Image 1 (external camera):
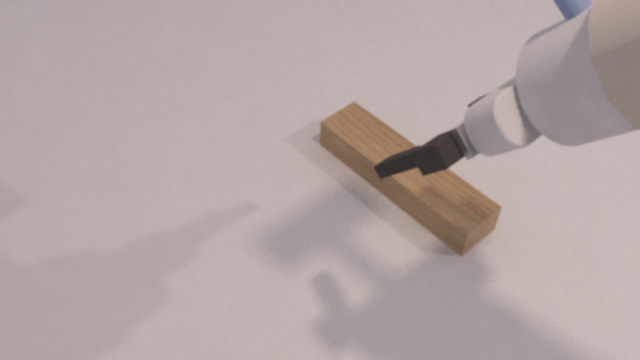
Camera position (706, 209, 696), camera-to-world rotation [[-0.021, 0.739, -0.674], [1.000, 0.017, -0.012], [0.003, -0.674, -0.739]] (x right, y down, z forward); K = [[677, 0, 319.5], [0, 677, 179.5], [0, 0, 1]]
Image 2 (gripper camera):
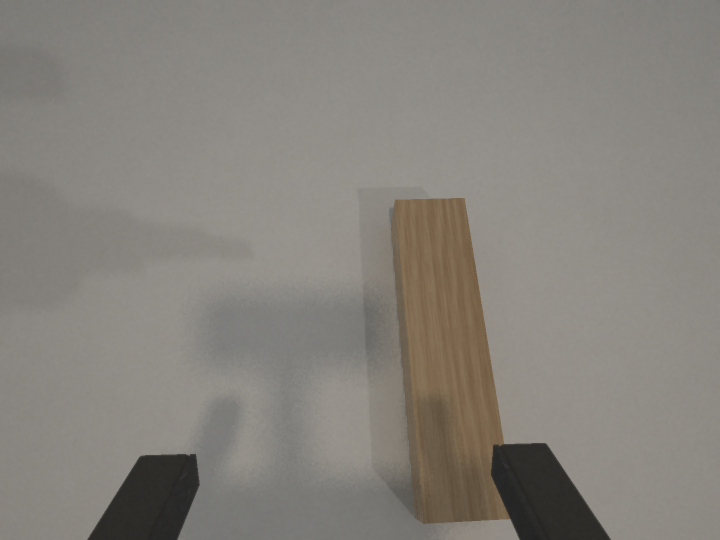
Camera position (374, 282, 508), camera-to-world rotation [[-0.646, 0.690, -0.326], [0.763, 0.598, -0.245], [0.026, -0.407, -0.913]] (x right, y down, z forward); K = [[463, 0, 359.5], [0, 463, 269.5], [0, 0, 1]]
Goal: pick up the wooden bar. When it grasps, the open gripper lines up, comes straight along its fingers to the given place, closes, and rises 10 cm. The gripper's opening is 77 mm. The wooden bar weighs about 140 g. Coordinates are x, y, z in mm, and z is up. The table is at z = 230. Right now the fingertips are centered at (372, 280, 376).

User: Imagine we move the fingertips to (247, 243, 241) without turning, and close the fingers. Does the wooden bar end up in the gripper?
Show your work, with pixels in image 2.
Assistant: Open fingertips: (369, 266) and (489, 264)
Their height above the table: 11 mm
Way in: clear.
The fingers overlap it by 30 mm from their tips.
Width at the pads: 44 mm
Once gripped, the pads press on it head-on.
Weight: about 140 g
Center of mass: (442, 344)
The pads can hold that.
Answer: Yes
